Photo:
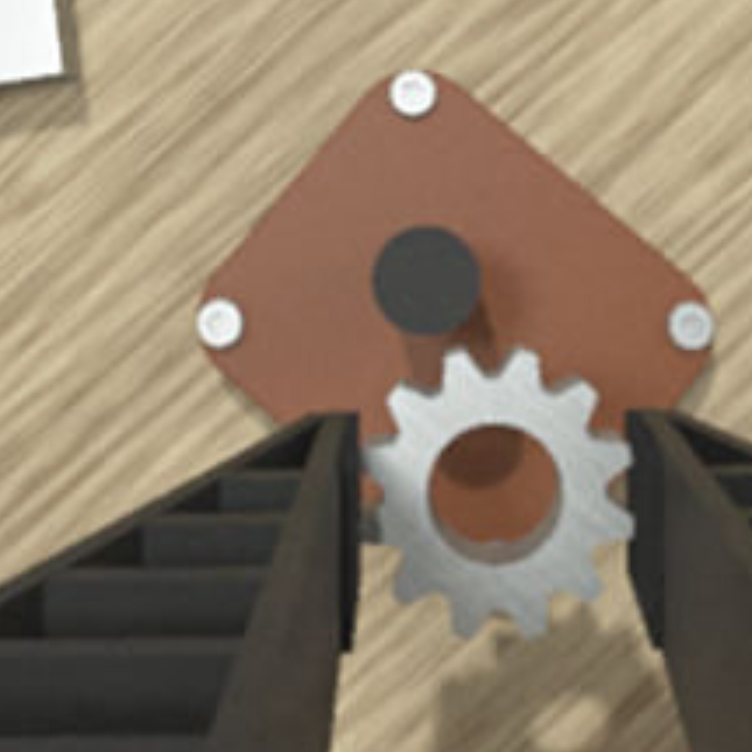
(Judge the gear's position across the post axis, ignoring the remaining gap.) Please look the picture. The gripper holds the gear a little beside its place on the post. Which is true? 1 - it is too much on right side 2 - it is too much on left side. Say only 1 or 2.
1
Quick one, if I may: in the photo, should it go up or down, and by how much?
Up, 20 mm
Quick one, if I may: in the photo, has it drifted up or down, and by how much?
Down, 20 mm
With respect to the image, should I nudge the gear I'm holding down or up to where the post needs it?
up
